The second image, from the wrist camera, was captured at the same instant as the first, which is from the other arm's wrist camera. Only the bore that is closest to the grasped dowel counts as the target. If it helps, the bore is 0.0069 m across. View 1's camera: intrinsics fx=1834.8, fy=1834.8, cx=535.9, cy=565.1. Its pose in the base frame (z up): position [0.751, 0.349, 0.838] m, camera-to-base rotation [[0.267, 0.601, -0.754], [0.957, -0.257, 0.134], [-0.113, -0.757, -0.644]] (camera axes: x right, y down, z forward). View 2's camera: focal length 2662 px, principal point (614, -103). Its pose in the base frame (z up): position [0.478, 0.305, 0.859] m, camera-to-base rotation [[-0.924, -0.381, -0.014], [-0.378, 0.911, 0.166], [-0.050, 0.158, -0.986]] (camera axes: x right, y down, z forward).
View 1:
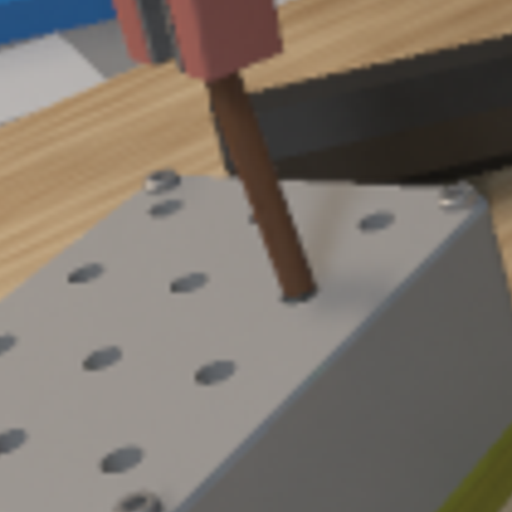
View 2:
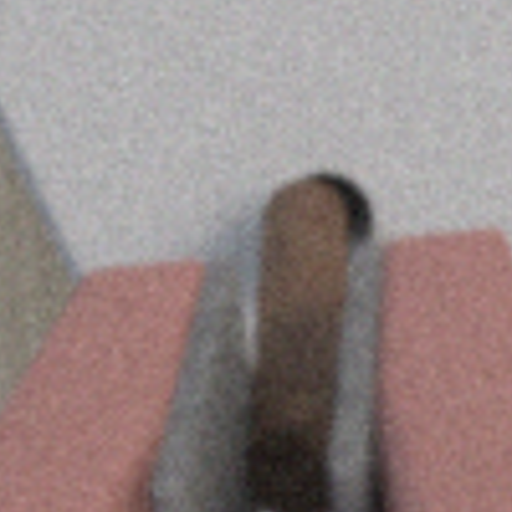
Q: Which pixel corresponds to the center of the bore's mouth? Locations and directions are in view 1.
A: (300, 293)
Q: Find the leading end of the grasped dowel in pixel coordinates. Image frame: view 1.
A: (299, 289)
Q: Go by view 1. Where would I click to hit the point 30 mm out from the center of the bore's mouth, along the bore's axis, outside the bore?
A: (244, 125)
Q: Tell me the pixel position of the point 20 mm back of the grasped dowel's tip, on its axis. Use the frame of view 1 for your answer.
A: (258, 177)
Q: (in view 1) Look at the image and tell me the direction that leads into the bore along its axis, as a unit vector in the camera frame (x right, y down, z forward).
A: [0.21, 0.78, 0.59]
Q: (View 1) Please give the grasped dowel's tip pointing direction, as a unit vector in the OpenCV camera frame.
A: [0.25, 0.80, 0.55]
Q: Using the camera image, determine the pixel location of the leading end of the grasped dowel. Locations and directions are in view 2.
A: (303, 219)
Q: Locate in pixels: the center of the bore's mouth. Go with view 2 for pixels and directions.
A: (324, 220)
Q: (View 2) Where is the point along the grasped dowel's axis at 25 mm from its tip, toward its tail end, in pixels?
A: (304, 315)
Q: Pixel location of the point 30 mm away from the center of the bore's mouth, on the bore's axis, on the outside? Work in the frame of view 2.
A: (295, 341)
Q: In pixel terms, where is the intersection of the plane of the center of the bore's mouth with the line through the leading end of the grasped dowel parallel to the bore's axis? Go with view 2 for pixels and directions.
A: (304, 214)
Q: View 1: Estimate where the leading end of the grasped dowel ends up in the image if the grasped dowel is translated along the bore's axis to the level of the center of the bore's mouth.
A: (302, 296)
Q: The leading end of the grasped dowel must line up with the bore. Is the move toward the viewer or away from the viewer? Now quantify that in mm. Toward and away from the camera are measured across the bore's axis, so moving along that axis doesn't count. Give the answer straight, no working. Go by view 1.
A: Away, 1.4 mm
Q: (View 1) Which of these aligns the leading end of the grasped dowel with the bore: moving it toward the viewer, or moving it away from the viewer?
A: Away
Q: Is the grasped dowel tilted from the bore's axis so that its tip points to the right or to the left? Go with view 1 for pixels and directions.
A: Right
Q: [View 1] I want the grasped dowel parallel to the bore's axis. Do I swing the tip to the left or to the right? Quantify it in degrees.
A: Left, 2 deg
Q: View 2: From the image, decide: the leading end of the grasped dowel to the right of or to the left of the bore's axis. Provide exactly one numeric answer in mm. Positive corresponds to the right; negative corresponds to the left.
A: -1.4
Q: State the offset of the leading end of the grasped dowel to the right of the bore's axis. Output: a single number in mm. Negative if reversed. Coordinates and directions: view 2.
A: -1.4
